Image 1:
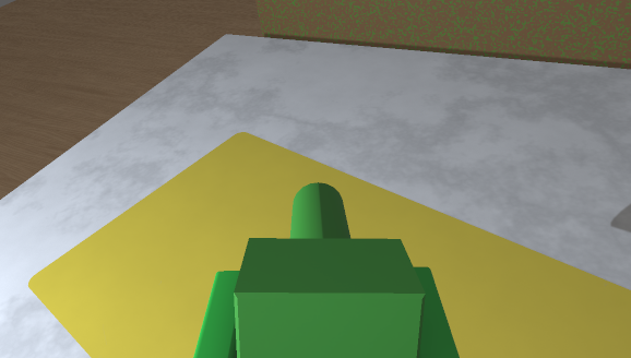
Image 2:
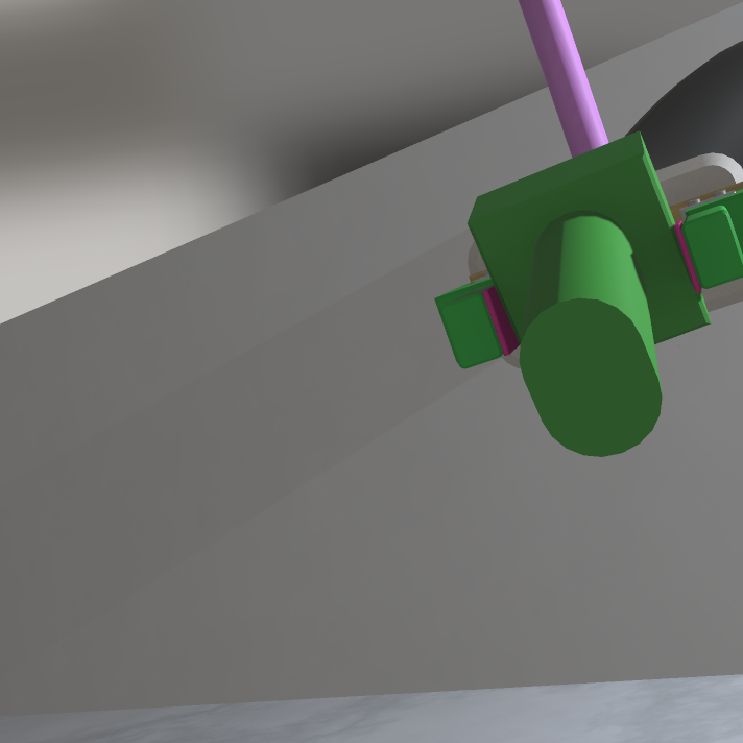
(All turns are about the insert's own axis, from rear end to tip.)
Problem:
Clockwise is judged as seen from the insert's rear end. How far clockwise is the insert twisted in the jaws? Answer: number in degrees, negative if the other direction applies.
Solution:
2
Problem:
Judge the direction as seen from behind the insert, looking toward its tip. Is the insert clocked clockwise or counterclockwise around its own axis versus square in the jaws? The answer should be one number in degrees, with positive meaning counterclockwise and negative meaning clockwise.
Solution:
-2
